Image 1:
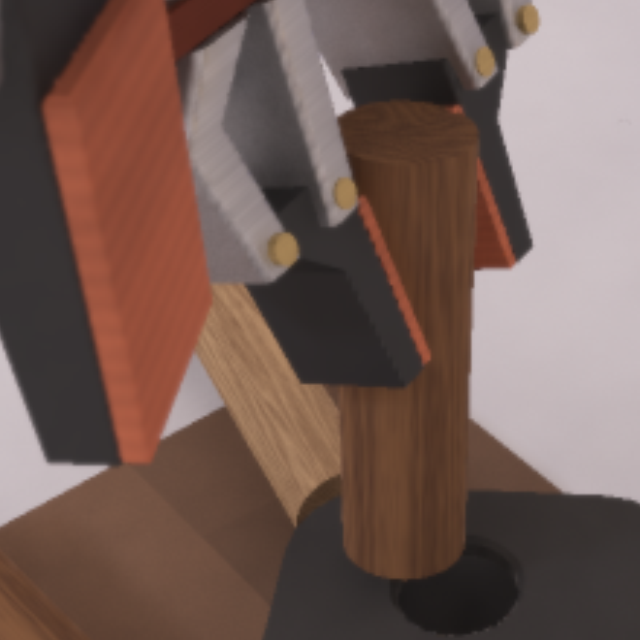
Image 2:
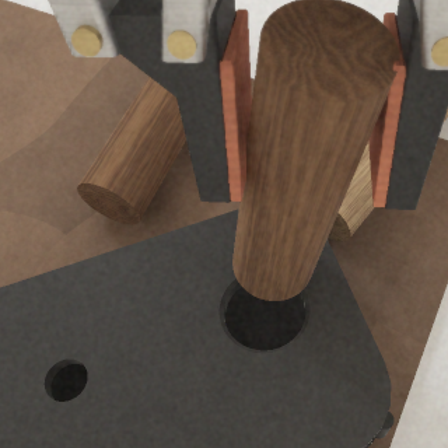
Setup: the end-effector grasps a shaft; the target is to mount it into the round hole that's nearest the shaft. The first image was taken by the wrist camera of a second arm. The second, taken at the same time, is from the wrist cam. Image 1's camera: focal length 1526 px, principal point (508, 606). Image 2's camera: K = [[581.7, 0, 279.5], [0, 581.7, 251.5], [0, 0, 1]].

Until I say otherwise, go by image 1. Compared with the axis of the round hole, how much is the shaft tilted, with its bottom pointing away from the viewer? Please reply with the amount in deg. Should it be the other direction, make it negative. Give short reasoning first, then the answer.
If it were straight, the shaft would be seen about 43° from end-on
It's seen about 51° from end-on
Its top leans 51 - 43 = 8° away from the viewer, so its bottom points toward the viewer
So: -8

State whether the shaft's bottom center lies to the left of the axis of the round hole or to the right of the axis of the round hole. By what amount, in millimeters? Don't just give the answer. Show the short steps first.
Bottom at (404, 540), round hole at (457, 583)
Gap along the axis ≈ 4.3 mm
Pushed straight in, it lands at (406, 555)
Its miss has a component of 47.7 px to the left
Scale that way ≈ 5.26 px/mm
Offset = 47.7 / 5.26 = 9.1 mm
So: Left, 9.1 mm

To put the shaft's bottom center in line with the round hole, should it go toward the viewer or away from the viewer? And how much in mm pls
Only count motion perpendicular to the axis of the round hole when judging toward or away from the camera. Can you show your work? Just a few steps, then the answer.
Image 1: bottom at (404, 540), round hole at (457, 583)
Image 2: bottom at (272, 263), round hole at (264, 309)
Let g be the gap along the axis, d the offset away from image 1's camera, and s the offset to the right in image 1
s ≈ -9.1 mm
In image 1 it looks 9.1 mm out along the axis: 0.66 g + 0.75 d + 0.02 s = 9.1
In image 2 it looks 4.4 mm across the axis (right is positive): 0.92 d + 0.39 s = 4.4
Solving: g = 4.2 mm, d = 8.6 mm
So: Toward, 8.6 mm

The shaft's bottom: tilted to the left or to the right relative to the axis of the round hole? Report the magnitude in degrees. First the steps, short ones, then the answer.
Bottom at (404, 540)
50 mm back along its center line: (404, 308)
If it were straight, that would be at (377, 333)
The difference has a component of 28.6 px to the right
At about 6.01 px/mm, that's 28.6 / 6.01 = 4.8 mm
Its top leans asin(4.8 / 50) = 6° that way, so its bottom points to the left
So: Left, 6°
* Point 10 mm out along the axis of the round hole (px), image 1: (453, 547)
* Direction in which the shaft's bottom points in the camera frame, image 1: [-0.05, 0.75, 0.66]
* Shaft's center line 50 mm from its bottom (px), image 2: (300, 160)
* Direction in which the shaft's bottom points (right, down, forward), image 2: [-0.13, 0.45, 0.89]
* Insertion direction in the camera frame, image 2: [0.04, 0.46, 0.89]
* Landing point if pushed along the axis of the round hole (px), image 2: (273, 270)

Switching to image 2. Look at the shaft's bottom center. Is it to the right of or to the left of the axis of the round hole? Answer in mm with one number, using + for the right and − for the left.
4.0

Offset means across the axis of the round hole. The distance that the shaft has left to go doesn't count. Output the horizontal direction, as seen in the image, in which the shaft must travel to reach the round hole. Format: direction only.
left
